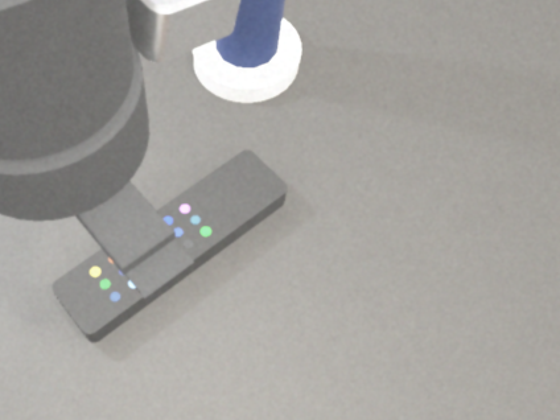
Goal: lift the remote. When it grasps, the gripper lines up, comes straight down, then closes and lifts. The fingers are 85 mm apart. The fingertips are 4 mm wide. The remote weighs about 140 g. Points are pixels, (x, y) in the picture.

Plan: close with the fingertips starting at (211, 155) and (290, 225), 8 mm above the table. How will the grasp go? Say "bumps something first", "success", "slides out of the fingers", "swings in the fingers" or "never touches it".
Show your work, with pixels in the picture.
Way in: clear.
The fingers overlap it by 11 mm from their tips.
Width at the pads: 48 mm
Once gripped, the pads press on it head-on.
Weight: about 140 g
Center of mass: (174, 241), 73 mm horizontally from the middle of where it's gripped
The pads can hold that.
Answer: success
